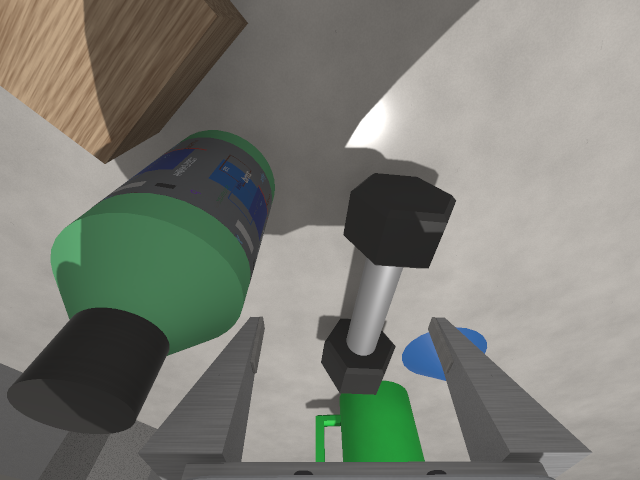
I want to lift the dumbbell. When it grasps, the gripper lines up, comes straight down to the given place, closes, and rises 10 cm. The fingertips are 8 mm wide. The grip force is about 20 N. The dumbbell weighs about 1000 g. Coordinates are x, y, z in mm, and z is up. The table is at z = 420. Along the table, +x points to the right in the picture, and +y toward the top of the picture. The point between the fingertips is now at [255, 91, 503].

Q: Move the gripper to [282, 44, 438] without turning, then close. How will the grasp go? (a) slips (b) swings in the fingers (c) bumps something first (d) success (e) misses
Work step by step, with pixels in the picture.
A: Open fingertips: [322, 291] and [423, 291]
Their height above the table: 18 mm
Way in: clear.
The fingers overlap it by 20 mm from their tips.
Width at the pads: 24 mm
Once gripped, the pads press on it about 5° from head-on.
Weight: about 1000 g
Center of mass: [373, 299], 1 mm horizontally from the middle of where it's gripped
The pads can hold that.
Answer: d

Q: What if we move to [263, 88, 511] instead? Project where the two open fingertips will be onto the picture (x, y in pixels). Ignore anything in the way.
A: [282, 340] and [453, 341]

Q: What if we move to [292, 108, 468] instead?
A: [342, 245] and [486, 246]

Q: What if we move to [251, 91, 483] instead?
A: [262, 290] and [409, 291]

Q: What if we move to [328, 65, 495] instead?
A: [411, 340] and [551, 340]

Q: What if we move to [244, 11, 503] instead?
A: [261, 407] and [383, 407]

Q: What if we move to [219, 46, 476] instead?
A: [222, 334] and [343, 334]

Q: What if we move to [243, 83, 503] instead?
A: [242, 333] and [401, 334]
